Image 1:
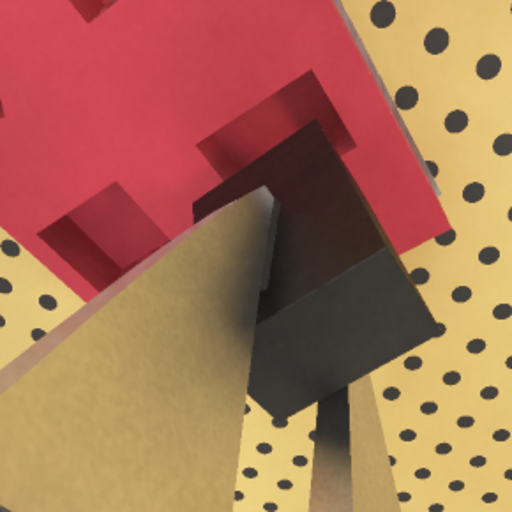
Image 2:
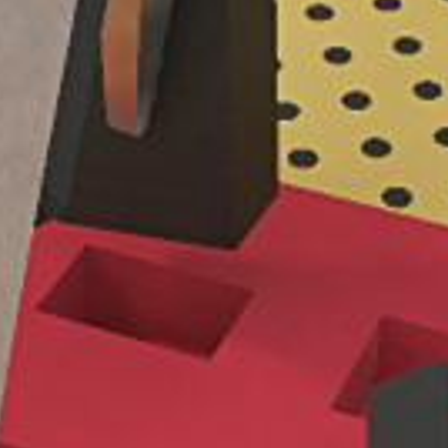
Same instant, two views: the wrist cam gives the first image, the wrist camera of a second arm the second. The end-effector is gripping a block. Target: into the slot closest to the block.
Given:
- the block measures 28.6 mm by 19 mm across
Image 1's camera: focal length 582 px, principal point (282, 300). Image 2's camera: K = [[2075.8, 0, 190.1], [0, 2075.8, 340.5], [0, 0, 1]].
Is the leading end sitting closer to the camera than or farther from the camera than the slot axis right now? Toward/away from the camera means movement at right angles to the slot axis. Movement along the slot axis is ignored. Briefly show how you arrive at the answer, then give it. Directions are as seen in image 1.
Image 1: leading end at (278, 197), slot at (276, 145)
Image 2: leading end at (169, 208), slot at (146, 300)
Let g be the gap along the axis, d the offset away from image 1's camera, and s the offset to the right in image 1
s ≈ 0.0 mm
In image 1 it looks 9.9 mm out along the axis: 0.41 g + 0.91 d = 9.9
In image 2 it looks 14.1 mm out along the axis: 0.8 g + 0.37 d + 0.47 s = 14.1
Solving: g = 15.9 mm, d = 3.7 mm
=> Farther
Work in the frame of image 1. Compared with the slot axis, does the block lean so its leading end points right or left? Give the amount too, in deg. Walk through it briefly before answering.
Leading end at (278, 197)
30 mm back along its center line: (308, 287)
If it were straight, that would be at (282, 290)
The difference has a component of 25.7 px right
At about 6.3 px/mm, that's 25.7 / 6.3 = 4.1 mm
Its back end leans asin(4.1 / 30) = 8° that way, so its leading end points left
=> 8 deg left
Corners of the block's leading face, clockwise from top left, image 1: (191, 202), (315, 117), (362, 191), (247, 265)
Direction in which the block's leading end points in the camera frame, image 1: [-0.16, -0.61, 0.77]
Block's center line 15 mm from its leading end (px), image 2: (165, 118)
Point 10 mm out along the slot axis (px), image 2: (148, 247)
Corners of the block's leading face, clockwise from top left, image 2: (109, 168), (279, 194), (235, 252), (57, 223)
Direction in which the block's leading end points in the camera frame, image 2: [0.04, 0.85, 0.53]
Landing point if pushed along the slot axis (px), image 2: (165, 292)
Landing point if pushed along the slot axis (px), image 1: (277, 161)
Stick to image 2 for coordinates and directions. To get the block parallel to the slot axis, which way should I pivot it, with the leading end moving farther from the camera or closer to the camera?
Farther
